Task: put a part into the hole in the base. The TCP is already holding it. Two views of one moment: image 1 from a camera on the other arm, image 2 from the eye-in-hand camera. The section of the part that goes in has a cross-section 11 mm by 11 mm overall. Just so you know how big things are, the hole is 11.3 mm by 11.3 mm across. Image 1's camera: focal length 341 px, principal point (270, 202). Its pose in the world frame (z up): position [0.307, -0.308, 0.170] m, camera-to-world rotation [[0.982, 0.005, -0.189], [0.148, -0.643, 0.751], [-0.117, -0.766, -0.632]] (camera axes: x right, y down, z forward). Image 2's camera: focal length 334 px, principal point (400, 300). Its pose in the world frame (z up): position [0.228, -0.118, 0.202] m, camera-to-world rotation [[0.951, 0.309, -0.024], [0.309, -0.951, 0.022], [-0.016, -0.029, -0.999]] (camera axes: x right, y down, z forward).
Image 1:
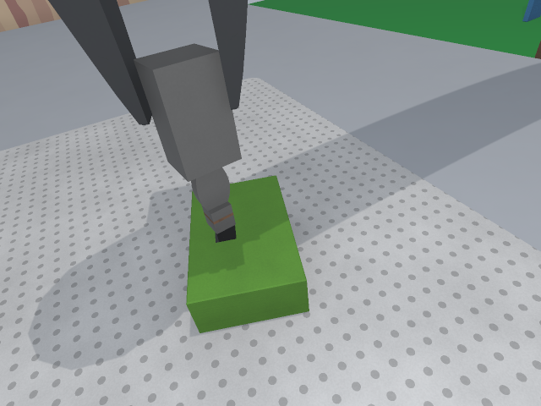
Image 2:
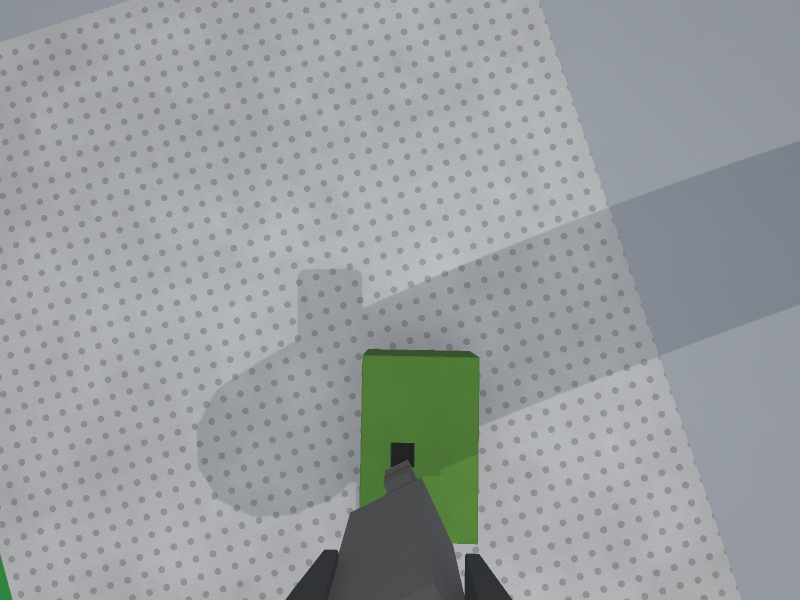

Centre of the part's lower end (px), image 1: (221, 224)
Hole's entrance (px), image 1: (225, 233)
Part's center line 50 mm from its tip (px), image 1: (197, 135)
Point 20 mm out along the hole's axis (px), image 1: (217, 205)
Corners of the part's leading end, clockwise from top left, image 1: (208, 223), (225, 215), (235, 224), (217, 234)
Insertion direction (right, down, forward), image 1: [0.12, 0.77, 0.63]
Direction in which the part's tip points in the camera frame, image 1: [0.12, 0.79, 0.60]
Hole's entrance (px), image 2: (402, 454)
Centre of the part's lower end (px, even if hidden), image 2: (402, 476)
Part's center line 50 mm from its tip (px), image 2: (401, 554)
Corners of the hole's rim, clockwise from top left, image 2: (390, 442), (414, 443), (414, 467), (390, 466)
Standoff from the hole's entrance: 10.9 mm
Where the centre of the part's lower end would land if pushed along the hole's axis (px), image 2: (402, 464)
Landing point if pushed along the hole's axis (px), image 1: (225, 239)
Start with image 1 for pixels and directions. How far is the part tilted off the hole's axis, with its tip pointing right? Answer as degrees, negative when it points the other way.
-1
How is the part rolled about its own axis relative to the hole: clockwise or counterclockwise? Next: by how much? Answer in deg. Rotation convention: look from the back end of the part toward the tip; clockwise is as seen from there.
Counterclockwise, 26 degrees
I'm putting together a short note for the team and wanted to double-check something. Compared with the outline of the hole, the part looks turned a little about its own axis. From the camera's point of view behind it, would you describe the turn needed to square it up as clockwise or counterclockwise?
Clockwise
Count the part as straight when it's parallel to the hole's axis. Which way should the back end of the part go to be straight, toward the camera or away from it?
Toward the camera, by 3°.
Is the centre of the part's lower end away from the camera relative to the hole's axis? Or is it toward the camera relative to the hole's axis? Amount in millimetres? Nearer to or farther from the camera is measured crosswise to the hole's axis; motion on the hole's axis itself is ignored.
Toward, 4.4 mm
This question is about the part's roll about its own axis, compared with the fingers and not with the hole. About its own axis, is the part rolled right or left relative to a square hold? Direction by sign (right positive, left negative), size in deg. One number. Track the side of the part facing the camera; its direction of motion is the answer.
+27
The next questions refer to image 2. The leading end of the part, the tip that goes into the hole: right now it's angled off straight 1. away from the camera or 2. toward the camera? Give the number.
1
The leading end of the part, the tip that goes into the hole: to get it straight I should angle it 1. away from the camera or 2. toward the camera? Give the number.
2
